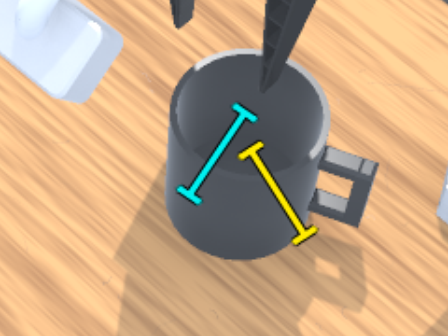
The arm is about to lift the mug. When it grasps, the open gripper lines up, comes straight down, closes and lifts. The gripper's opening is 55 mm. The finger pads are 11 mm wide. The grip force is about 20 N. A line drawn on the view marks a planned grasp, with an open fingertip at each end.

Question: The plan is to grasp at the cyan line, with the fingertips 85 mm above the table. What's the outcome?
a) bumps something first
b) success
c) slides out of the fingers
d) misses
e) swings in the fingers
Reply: d
